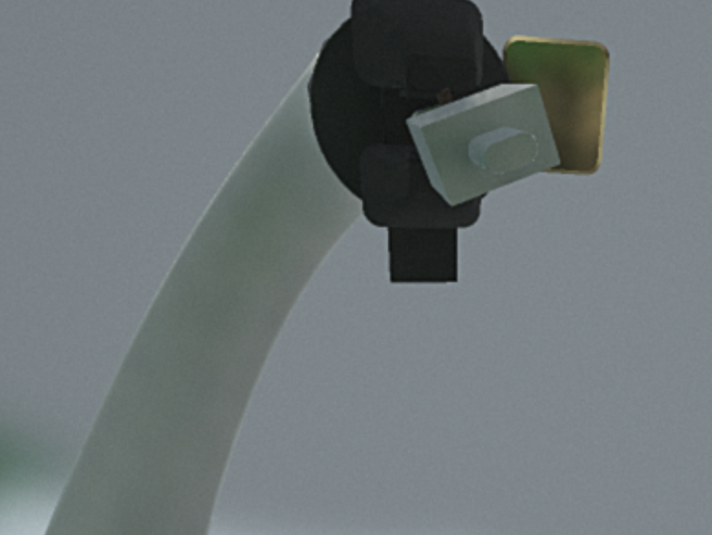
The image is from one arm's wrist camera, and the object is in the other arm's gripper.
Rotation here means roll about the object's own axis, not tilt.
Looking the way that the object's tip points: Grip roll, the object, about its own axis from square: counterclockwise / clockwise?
Clockwise
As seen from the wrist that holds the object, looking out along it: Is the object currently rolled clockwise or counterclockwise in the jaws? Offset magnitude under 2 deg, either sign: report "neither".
Clockwise
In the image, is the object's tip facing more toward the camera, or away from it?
Toward
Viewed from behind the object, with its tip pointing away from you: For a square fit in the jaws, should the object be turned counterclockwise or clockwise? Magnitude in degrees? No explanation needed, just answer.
Counterclockwise, 21.6 deg
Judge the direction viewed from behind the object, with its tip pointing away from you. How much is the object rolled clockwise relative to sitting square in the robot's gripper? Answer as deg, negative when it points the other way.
21.6
